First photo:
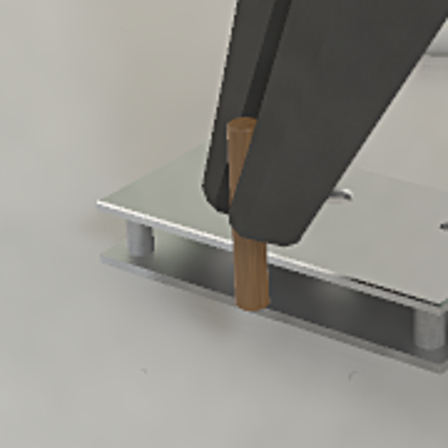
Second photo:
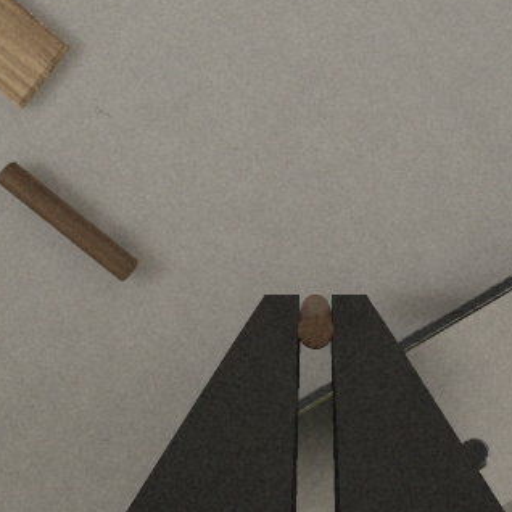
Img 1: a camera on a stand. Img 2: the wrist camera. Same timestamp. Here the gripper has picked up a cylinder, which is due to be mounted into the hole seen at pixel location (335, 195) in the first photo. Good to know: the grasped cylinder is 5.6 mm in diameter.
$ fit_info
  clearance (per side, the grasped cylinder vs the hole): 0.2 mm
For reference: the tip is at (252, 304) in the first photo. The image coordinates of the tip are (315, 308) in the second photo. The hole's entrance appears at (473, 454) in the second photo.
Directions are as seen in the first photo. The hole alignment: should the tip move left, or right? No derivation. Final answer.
right

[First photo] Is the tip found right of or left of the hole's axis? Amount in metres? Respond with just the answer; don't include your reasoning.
left, 0.0150 m

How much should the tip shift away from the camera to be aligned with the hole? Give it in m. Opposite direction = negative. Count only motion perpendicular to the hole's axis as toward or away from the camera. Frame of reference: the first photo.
+0.0407

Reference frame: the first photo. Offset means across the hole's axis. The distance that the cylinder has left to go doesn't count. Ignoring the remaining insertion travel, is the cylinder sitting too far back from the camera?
No.
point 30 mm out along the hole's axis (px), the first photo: (330, 42)
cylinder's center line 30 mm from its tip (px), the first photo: (244, 134)
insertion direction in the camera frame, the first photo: [0.05, 0.95, 0.30]
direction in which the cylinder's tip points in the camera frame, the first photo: [0.05, 0.95, 0.30]
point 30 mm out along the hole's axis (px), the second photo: (507, 507)
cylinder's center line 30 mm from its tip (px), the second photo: (315, 330)
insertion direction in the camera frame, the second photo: [0.00, -0.15, 0.99]
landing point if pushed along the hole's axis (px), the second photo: (315, 308)
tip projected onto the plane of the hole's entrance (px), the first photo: (252, 304)

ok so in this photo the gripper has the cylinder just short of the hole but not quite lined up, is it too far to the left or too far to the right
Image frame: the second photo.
too far to the left

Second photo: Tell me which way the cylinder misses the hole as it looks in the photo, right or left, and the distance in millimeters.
Left, 31.7 millimeters
